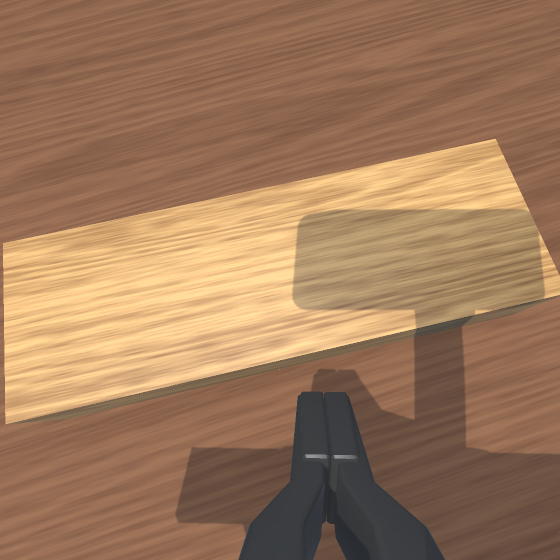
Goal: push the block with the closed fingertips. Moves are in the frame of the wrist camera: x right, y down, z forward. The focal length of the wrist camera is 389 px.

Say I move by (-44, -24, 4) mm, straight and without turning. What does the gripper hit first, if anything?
The block

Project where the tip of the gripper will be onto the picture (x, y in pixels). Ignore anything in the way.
(163, 335)

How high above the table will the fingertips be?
18 mm

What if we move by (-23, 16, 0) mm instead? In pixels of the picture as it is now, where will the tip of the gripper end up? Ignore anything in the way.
(236, 481)
